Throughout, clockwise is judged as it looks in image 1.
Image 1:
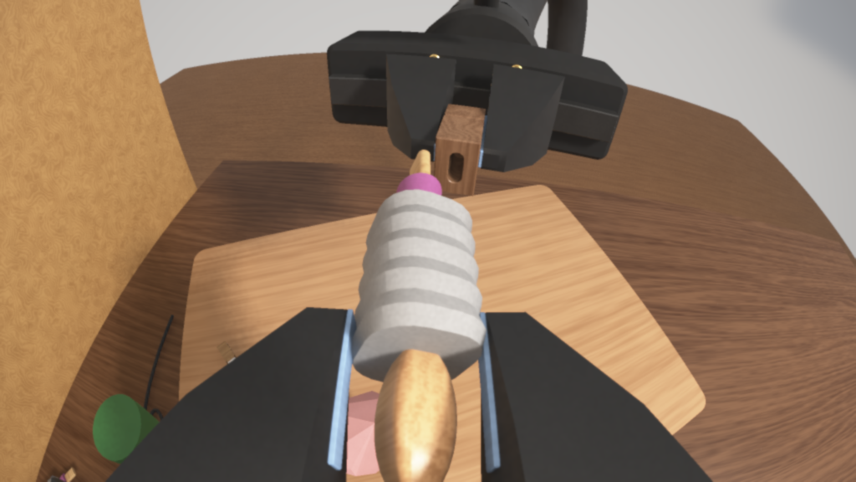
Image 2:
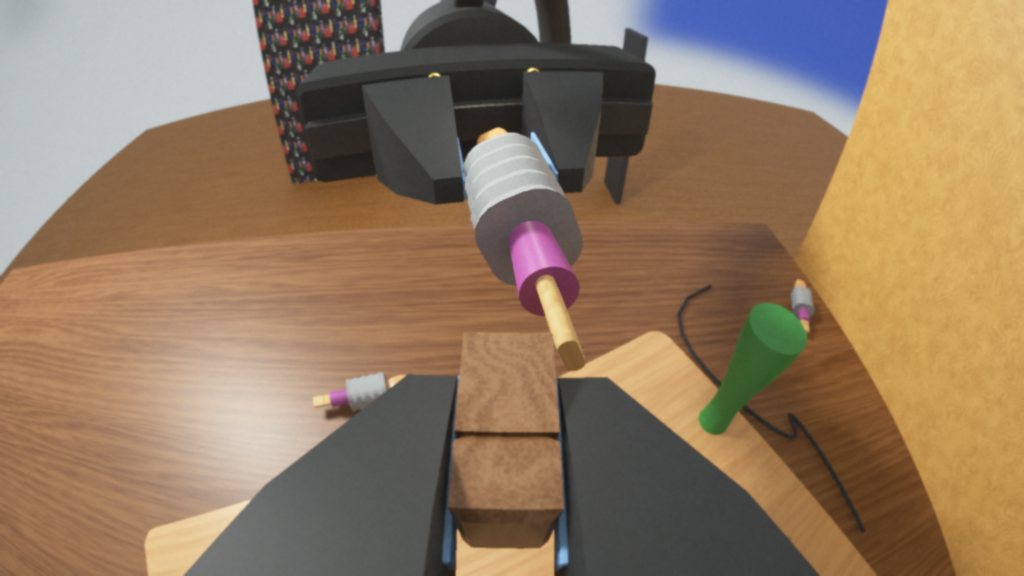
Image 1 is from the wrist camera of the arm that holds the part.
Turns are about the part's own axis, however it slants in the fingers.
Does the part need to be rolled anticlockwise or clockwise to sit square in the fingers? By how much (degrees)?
anticlockwise, 22°
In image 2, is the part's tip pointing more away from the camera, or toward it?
toward
